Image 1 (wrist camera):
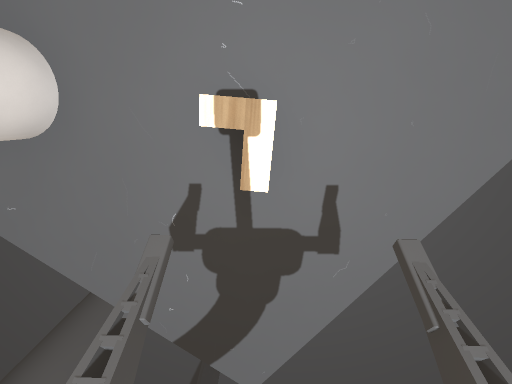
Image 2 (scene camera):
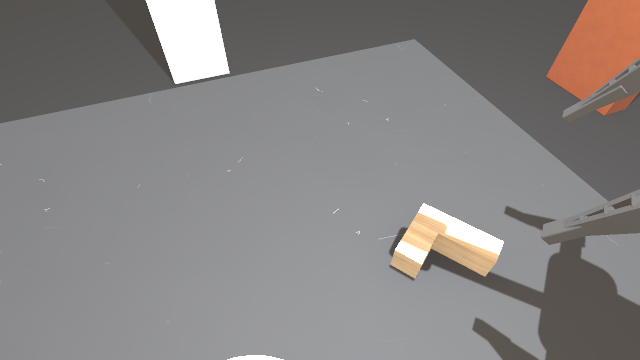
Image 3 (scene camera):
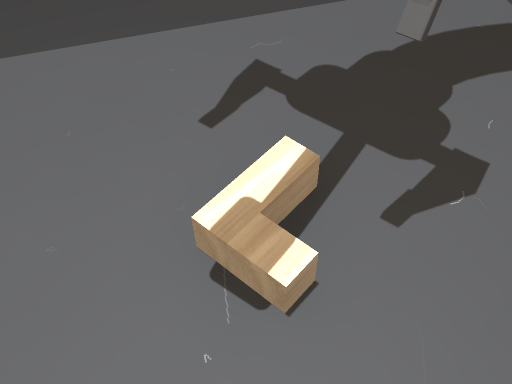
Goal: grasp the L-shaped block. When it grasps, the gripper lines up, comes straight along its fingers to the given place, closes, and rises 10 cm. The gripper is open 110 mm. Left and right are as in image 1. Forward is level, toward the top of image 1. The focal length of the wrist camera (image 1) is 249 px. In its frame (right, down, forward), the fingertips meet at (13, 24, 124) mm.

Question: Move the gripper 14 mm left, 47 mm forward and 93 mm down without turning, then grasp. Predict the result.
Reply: It's held firmly, and lifts cleanly.

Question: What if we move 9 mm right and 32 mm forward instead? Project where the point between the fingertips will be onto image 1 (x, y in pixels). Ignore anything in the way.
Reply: (302, 178)

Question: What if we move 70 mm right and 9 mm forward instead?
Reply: (428, 224)

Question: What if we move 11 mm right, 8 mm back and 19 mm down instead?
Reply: (299, 237)

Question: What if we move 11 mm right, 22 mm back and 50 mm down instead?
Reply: (291, 236)
